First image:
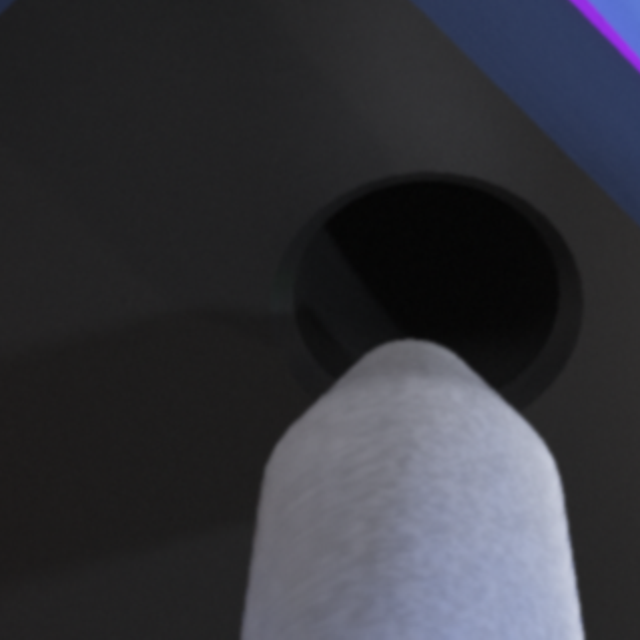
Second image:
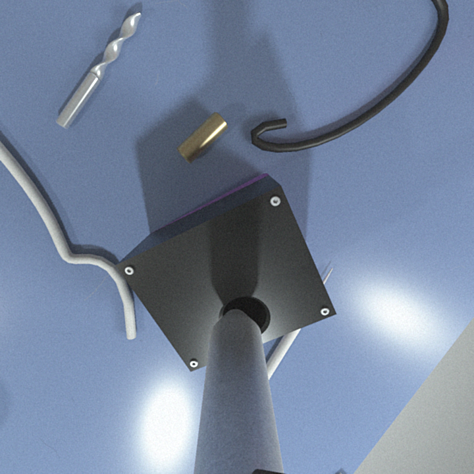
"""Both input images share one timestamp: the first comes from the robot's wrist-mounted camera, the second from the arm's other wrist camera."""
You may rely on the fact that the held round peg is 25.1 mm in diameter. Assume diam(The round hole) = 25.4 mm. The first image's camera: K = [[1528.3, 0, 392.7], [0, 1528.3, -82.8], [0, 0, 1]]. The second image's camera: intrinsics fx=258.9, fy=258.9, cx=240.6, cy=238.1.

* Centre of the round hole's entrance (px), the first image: (427, 310)
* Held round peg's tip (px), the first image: (410, 396)
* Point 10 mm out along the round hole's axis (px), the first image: (431, 376)
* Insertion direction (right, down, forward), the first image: [-0.01, -0.34, 0.94]
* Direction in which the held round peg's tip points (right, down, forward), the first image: [0.01, -0.31, 0.95]
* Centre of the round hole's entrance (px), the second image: (244, 318)
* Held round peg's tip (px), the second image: (235, 318)
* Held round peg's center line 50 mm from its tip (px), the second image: (237, 402)
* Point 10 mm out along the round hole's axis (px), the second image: (244, 329)
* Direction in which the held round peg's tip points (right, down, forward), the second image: [-0.03, -0.31, 0.95]
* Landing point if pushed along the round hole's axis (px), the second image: (235, 313)
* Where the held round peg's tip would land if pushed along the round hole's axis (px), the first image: (409, 363)
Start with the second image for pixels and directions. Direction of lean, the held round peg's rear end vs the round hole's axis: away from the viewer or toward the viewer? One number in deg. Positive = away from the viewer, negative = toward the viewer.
-1
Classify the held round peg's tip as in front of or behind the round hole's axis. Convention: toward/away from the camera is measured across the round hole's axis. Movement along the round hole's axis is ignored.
In front
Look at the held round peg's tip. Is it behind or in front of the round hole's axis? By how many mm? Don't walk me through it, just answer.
In front, 3.3 mm
